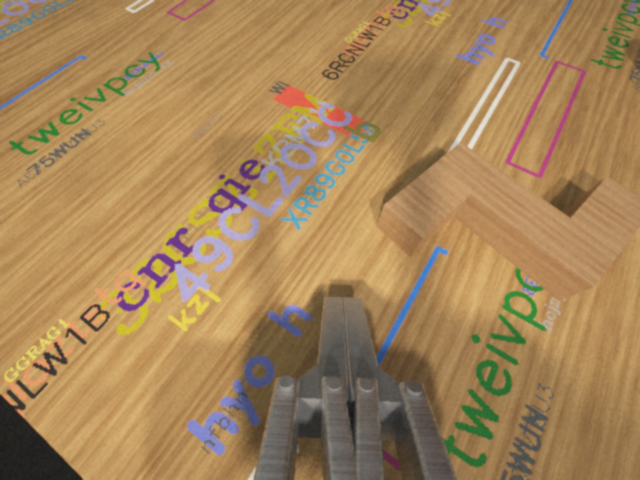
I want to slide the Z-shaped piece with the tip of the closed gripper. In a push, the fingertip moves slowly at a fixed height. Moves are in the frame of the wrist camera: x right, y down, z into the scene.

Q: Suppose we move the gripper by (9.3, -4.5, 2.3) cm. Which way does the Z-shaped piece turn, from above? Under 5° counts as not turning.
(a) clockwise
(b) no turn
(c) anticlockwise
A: b

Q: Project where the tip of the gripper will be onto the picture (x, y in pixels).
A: (507, 222)

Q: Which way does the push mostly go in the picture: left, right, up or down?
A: right

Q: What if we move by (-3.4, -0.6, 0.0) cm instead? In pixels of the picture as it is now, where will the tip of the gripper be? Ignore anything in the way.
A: (271, 300)

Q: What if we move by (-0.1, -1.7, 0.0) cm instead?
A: (339, 278)
